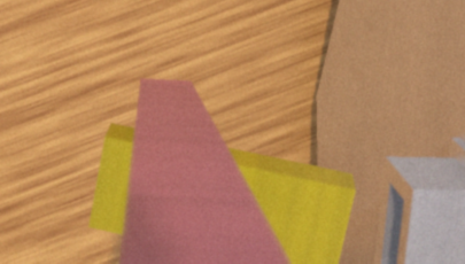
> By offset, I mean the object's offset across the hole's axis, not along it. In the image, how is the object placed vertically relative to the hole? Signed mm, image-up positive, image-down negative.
+1 mm
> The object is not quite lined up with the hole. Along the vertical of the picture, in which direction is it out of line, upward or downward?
Upward
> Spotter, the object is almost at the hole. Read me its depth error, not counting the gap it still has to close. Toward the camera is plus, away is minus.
+6 mm
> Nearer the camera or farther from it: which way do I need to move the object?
Farther from it.
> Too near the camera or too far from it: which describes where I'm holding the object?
Too near the camera.
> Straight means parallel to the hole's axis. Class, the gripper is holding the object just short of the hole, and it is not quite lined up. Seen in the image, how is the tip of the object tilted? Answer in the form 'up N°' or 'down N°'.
down 12°
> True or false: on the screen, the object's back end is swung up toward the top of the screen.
True
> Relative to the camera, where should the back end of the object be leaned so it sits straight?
Toward the camera
